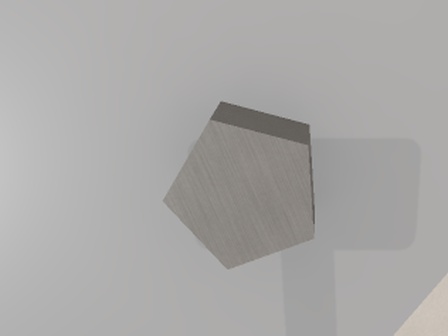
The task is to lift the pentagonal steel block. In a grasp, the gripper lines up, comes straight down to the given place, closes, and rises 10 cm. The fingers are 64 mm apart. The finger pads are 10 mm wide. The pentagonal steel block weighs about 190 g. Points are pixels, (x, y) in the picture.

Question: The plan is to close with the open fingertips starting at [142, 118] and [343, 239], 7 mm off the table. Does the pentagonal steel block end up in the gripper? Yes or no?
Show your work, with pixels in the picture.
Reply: Way in: clear.
The fingers overlap it by 15 mm from their tips.
Width at the pads: 38 mm
Once gripped, the pads press on it head-on.
Weight: about 190 g
Center of mass: [248, 183], 2 mm horizontally from the middle of where it's gripped
The pads can hold that.
Answer: Yes
